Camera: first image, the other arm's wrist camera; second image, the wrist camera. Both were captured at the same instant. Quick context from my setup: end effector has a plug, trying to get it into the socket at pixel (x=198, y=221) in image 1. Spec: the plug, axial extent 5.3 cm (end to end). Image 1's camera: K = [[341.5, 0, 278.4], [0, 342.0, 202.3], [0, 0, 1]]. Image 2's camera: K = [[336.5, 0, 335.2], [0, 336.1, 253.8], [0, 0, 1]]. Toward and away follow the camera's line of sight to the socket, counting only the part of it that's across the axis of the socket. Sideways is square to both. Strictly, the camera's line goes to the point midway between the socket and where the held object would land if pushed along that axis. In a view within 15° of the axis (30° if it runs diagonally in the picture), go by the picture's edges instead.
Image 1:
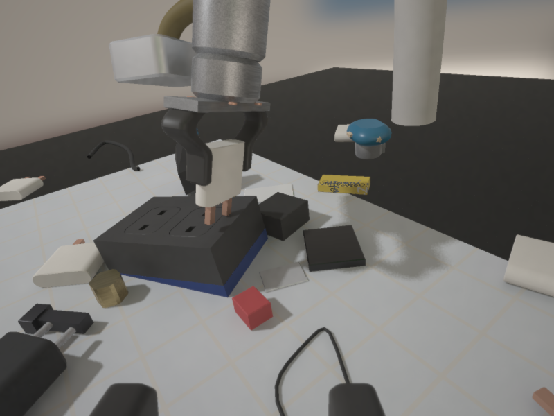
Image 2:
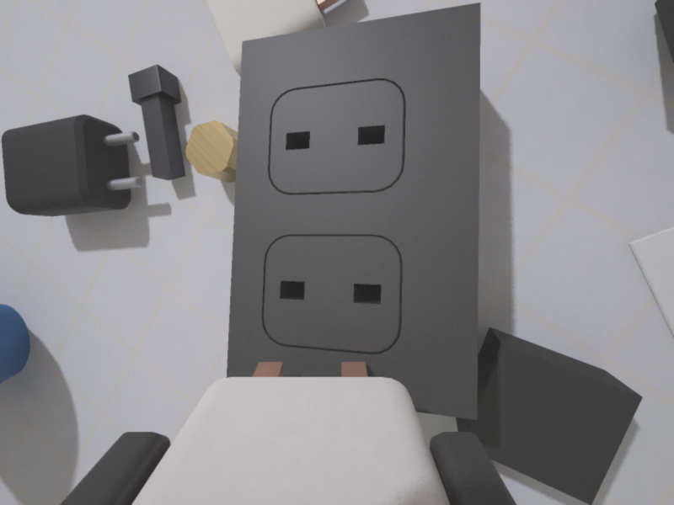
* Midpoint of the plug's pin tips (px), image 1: (218,218)
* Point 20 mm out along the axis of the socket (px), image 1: (190,197)
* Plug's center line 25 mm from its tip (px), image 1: (220,184)
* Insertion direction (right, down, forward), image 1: [0.20, 0.87, 0.44]
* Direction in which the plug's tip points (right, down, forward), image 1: [-0.11, 0.94, 0.31]
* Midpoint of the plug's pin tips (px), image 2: (312,367)
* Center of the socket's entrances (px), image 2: (328,291)
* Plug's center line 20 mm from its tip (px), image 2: (305,416)
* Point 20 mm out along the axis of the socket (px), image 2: (304,296)
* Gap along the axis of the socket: 4 mm
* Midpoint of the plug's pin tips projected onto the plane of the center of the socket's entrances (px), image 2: (316,364)
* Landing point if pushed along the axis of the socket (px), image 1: (220,223)
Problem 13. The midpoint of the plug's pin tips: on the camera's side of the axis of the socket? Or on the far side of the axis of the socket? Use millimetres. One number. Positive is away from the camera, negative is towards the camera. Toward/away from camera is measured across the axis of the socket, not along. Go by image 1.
-15
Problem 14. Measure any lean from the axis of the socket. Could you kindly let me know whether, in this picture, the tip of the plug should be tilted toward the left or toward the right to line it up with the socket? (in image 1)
The tip should be tilted toward the right.
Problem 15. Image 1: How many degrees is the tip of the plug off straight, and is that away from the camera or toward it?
3°, toward the camera
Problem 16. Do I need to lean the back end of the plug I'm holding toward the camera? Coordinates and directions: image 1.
Yes.
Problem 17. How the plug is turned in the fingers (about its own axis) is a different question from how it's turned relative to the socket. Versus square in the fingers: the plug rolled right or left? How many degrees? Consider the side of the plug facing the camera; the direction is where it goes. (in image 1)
0°
